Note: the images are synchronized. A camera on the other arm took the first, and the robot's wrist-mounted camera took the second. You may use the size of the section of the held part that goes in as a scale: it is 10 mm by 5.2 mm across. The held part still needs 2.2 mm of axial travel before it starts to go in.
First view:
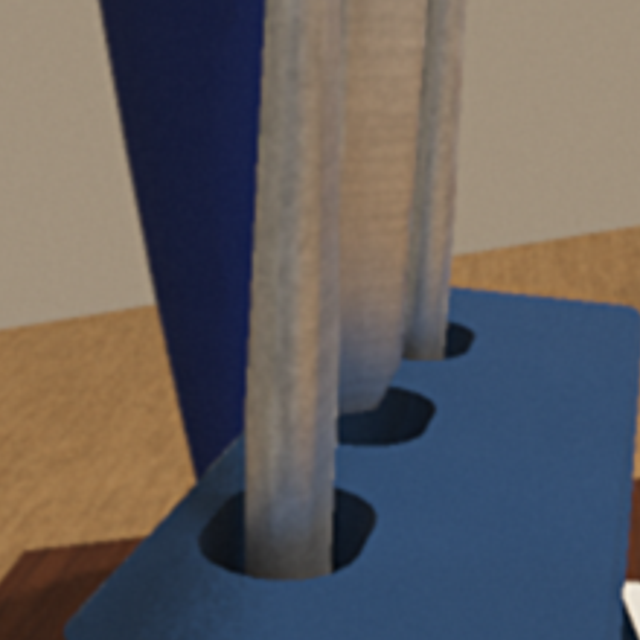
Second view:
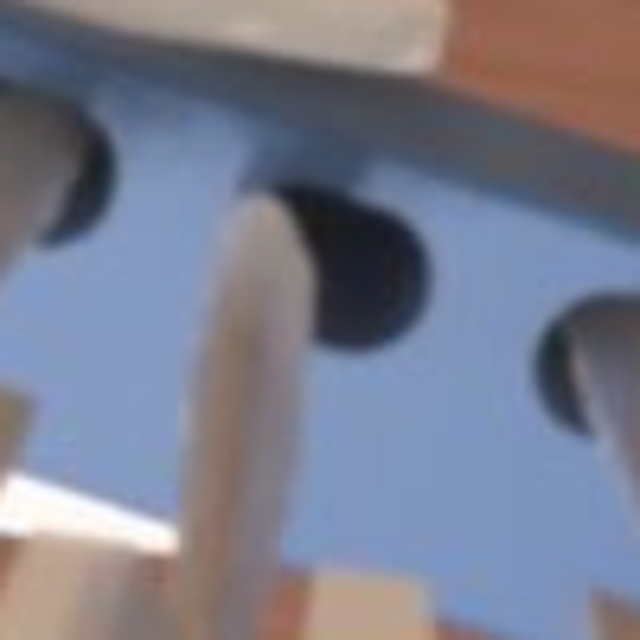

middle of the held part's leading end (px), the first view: (346, 406)
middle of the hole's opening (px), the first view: (367, 413)
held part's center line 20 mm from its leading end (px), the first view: (358, 178)
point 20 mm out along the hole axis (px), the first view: (380, 197)
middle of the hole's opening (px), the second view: (326, 269)
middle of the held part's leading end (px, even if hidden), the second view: (271, 245)
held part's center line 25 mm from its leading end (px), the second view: (257, 331)
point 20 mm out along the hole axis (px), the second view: (321, 338)
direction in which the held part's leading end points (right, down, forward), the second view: [0.13, -0.38, 0.92]
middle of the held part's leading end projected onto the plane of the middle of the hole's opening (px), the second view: (272, 238)
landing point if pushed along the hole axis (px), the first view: (345, 429)
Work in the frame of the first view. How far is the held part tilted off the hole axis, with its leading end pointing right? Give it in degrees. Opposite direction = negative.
0
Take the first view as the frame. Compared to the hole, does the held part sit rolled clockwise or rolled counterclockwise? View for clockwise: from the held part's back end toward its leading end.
clockwise
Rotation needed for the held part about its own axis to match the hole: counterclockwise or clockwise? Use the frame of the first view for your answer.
counterclockwise
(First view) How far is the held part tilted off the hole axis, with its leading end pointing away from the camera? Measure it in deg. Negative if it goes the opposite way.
0
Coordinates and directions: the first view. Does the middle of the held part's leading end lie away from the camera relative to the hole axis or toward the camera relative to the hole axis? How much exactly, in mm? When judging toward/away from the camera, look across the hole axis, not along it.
toward, 4 mm
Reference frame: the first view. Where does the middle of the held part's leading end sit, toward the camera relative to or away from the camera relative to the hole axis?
toward
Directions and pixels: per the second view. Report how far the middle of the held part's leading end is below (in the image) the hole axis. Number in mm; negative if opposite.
-2
